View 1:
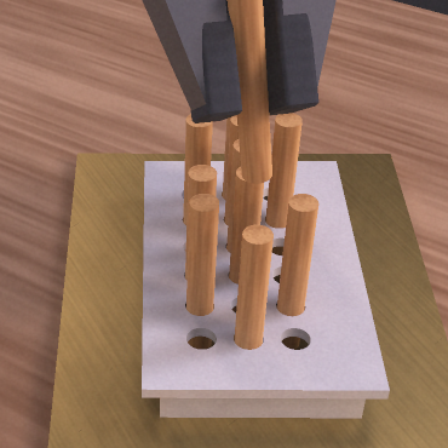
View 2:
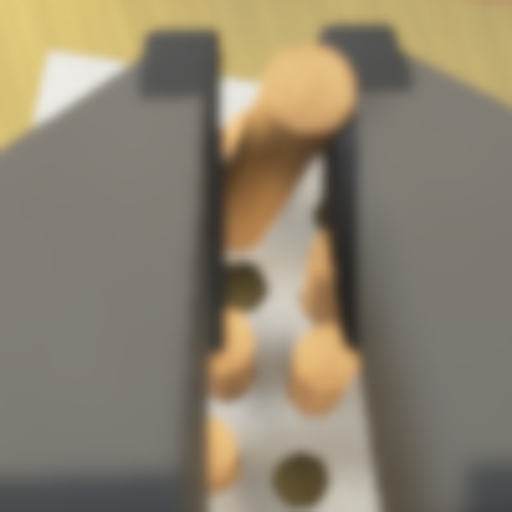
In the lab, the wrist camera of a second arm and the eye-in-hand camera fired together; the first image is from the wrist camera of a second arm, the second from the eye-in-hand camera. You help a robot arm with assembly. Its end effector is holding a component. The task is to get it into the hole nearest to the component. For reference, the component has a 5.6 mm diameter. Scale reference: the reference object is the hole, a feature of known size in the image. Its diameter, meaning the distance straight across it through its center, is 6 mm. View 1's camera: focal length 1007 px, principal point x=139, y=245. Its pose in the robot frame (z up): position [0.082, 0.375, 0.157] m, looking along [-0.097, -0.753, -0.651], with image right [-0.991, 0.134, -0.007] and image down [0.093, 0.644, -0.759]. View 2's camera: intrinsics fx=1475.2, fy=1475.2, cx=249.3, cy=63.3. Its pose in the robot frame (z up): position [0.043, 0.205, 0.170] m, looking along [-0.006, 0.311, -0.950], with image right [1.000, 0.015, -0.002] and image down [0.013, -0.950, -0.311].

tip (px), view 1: x=257, y=174
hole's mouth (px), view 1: x=245, y=306
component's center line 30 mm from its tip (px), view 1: x=247, y=30
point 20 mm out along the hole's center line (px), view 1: x=251, y=230
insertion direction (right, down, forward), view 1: [0.01, 0.76, 0.65]
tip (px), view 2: x=236, y=219
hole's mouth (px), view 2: x=241, y=286
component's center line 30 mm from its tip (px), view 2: x=291, y=120
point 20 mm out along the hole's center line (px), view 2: x=239, y=251
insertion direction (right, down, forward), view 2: [0.00, 0.31, 0.95]
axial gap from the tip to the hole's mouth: 33 mm
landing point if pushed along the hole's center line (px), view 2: x=240, y=286
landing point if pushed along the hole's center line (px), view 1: x=245, y=306
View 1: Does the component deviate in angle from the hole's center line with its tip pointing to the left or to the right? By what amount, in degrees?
right, 6.9 degrees
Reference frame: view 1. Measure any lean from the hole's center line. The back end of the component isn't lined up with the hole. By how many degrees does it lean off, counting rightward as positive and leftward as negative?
-6.9°
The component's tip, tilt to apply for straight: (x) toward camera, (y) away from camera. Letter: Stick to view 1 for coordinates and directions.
x
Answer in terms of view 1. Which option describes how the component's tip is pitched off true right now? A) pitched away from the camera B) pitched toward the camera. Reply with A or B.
A
